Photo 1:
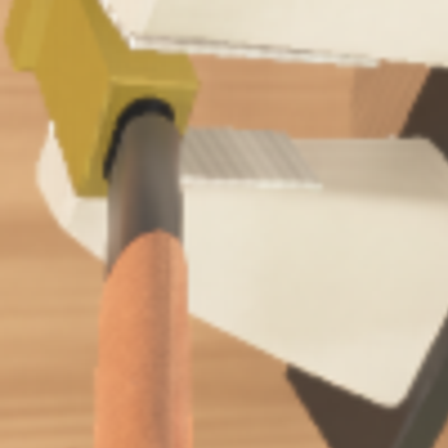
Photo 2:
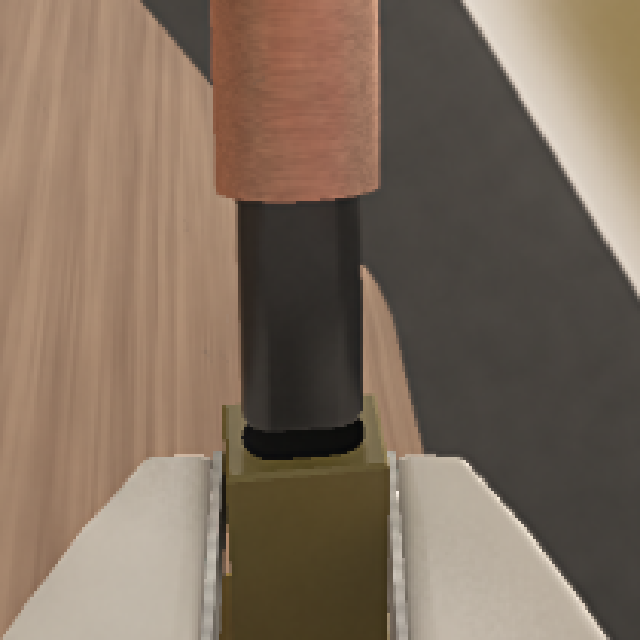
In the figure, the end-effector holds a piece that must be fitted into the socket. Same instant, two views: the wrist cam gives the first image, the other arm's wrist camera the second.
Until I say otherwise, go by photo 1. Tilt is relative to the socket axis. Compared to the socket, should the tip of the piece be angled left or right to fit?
Left.
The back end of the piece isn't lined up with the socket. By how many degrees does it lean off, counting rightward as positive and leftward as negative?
-11.9°
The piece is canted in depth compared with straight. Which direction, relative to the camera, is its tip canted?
Away from the camera
